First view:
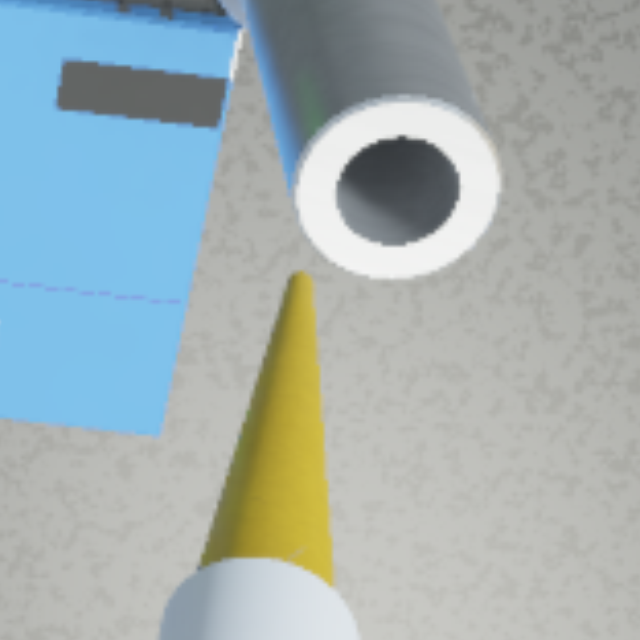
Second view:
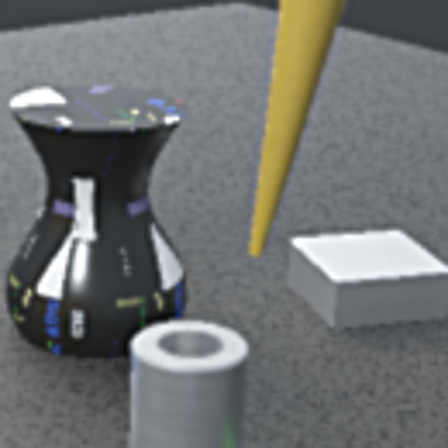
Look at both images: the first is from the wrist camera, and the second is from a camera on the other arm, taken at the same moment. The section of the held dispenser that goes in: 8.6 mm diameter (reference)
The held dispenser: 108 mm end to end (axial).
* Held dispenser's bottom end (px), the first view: [300, 282]
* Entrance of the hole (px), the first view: [397, 191]
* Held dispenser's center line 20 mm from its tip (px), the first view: [281, 445]
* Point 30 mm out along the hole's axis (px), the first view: [471, 423]
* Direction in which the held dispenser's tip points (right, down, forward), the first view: [0.18, -0.42, 0.89]
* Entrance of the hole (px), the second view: [190, 344]
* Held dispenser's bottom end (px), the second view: [255, 254]
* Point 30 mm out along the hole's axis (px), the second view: [199, 122]
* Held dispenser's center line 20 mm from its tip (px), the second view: [289, 106]
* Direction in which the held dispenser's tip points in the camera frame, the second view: [-0.17, 0.91, 0.37]
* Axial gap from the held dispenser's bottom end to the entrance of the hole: 11.8 mm
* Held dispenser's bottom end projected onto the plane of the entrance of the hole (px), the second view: [250, 337]
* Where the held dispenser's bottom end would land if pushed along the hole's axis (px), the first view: [280, 199]

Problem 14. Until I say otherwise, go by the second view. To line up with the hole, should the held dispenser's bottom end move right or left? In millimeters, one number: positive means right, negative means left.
-7.8

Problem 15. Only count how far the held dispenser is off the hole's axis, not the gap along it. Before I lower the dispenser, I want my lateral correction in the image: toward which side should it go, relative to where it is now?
The left.

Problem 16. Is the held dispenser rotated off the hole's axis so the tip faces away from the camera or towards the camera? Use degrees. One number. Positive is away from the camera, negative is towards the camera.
-3.4

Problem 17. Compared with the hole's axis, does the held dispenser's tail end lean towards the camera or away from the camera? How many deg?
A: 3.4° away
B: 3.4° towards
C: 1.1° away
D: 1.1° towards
A

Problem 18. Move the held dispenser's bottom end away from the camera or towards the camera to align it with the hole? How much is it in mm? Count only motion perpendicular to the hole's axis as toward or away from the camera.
3.1 mm towards

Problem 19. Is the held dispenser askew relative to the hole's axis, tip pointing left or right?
Left

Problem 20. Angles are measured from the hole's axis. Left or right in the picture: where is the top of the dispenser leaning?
Right
